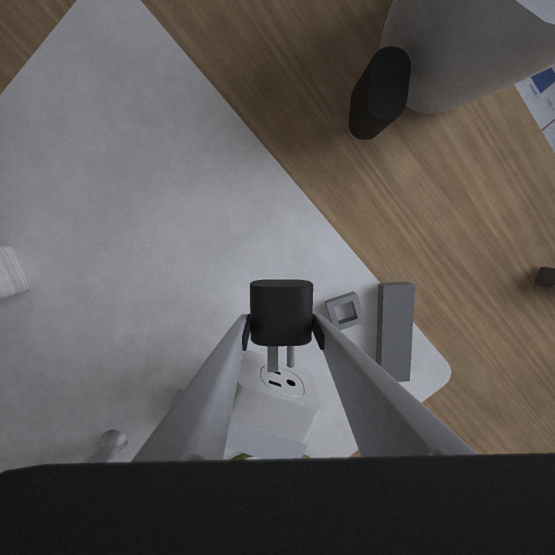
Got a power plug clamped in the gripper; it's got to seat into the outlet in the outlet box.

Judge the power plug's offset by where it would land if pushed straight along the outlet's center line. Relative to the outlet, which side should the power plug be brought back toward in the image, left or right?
Right
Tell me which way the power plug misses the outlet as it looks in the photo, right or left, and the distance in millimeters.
Left, 4.2 millimeters
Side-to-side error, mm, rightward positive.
-4.2 mm
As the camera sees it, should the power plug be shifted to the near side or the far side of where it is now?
the far side
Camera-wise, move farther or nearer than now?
Farther
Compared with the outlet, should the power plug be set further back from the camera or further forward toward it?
Further back
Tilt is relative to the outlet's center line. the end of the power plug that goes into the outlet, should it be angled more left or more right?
left
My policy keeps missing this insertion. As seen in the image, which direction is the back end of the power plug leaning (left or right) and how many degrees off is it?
Left, 21 degrees
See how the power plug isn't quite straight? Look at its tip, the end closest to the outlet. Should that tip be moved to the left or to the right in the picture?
Left
